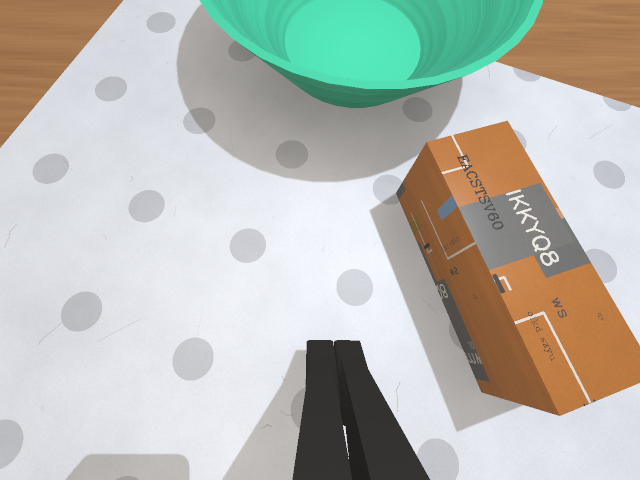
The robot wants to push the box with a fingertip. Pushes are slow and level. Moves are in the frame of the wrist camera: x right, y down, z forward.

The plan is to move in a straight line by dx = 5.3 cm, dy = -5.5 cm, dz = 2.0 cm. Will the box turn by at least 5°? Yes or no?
Yes

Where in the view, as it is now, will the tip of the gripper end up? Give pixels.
(450, 209)
